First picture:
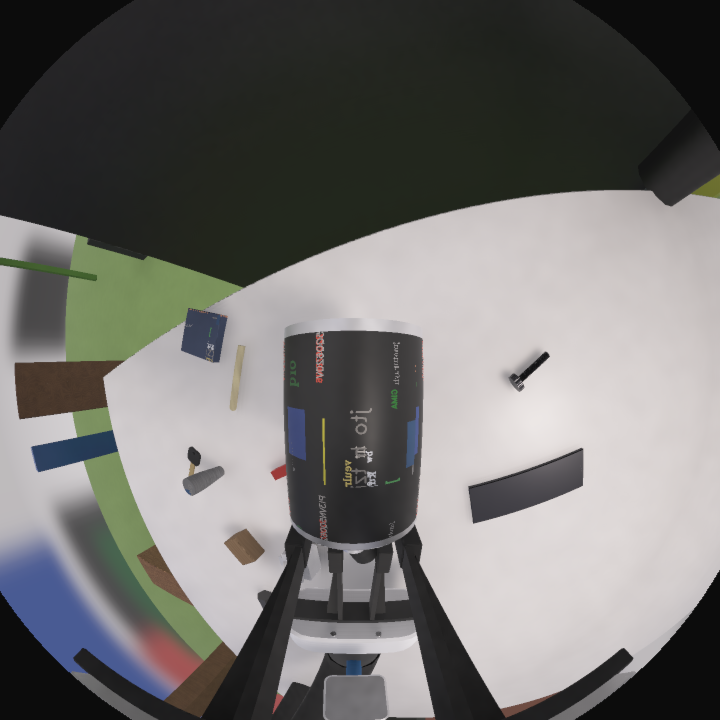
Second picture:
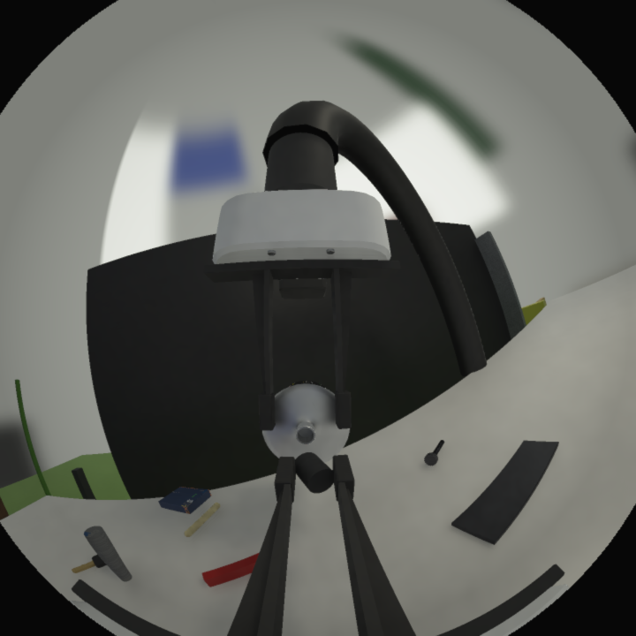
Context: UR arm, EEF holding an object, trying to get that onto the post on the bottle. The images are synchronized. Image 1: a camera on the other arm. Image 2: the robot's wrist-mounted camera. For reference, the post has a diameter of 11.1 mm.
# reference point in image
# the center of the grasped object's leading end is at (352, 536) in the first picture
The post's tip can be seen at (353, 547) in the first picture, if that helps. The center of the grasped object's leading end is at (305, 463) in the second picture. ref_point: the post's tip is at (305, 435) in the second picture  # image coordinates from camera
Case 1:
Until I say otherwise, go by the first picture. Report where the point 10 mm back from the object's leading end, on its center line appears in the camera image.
(360, 545)
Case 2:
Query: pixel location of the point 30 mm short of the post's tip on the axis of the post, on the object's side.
(353, 586)
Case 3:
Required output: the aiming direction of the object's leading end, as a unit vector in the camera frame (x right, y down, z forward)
[-0.43, -0.89, -0.17]
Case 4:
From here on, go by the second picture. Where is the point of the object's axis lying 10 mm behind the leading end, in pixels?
(313, 472)
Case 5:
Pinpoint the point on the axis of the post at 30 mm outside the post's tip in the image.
(305, 452)
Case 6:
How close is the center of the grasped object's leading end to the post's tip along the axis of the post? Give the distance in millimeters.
4 mm
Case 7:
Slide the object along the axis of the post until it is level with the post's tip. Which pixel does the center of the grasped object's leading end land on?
(305, 460)
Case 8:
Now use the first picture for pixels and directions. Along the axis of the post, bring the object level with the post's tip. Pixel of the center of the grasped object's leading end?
(352, 530)
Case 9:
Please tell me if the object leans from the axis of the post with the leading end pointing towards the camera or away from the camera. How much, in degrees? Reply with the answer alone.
13.7° towards
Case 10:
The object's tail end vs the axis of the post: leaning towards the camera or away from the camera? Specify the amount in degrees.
13.7° away
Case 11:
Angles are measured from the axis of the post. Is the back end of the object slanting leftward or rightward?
It slants rightward.
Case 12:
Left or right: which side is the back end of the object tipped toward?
Right
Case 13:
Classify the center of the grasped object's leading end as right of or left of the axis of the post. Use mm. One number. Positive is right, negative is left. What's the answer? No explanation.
-1
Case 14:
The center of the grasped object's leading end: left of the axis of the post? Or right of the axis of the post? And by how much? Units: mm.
1 mm left
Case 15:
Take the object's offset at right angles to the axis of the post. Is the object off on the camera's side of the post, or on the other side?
the other side
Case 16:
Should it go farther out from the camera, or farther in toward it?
Farther in toward the camera, 16 mm.
